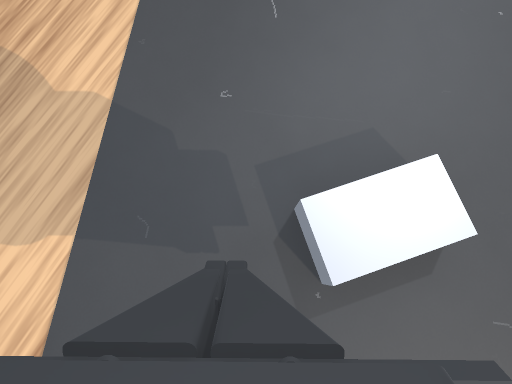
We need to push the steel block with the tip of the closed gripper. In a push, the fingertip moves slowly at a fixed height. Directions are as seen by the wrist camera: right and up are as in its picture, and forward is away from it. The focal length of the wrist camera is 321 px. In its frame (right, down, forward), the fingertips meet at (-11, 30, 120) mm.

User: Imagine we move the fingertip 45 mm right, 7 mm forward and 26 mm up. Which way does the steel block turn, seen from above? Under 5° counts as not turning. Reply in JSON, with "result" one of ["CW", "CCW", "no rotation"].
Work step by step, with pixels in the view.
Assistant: The push goes from (226, 272) to (342, 201).
In the view, it goes mostly right.
The center of mass is at (378, 220). Projected to the push's height, it's at (383, 218).
The push's line passes above the center of mass.
Pushing right, above the center of mass, turns it clockwise.
Answer: {"result": "CW"}

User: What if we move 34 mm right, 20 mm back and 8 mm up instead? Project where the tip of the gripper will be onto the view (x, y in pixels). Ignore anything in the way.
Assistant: (328, 262)

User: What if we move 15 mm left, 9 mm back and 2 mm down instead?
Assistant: (179, 285)
